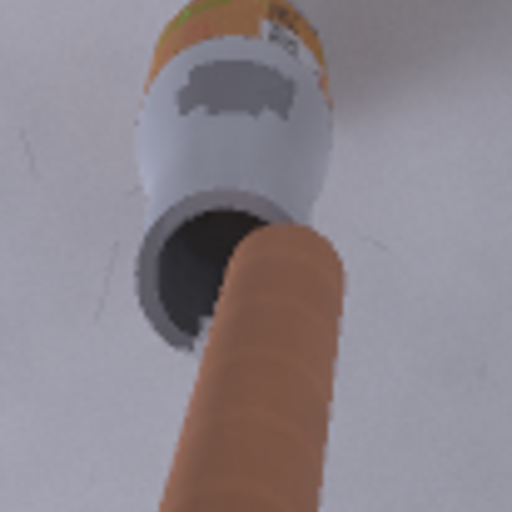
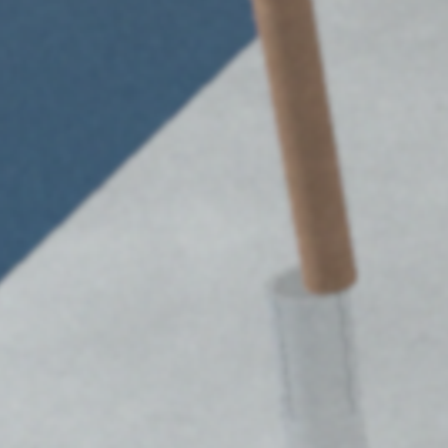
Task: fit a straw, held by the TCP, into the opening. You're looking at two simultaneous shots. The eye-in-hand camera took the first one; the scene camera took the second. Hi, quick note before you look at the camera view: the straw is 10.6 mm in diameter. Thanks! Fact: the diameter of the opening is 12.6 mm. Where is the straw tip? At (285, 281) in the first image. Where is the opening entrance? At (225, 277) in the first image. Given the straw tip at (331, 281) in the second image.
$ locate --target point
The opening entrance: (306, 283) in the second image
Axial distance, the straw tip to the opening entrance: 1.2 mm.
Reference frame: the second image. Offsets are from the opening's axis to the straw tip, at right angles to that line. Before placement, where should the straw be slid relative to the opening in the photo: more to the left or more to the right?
It should be slid more to the left.
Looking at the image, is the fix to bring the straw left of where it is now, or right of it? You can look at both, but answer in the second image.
The fix is to bring it left.
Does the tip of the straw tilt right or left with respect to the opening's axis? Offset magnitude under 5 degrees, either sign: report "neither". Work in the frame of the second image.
neither
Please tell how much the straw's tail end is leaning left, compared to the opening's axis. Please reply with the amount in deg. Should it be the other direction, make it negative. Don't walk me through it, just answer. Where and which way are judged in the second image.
2.8
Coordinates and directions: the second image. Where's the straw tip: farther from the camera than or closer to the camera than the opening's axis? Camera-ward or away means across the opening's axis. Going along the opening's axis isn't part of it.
Closer
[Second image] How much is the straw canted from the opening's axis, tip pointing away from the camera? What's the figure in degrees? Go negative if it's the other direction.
-1.4
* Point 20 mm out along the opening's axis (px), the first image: (221, 335)
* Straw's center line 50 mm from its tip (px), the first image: (251, 452)
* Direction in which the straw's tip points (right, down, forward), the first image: [0.10, -0.26, 0.96]
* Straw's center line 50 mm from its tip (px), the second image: (290, 39)
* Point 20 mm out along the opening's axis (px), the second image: (295, 190)
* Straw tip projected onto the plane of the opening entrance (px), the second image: (331, 287)
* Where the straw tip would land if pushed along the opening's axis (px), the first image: (285, 277)
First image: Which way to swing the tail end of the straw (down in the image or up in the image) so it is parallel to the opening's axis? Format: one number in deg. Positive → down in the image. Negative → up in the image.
-0.2
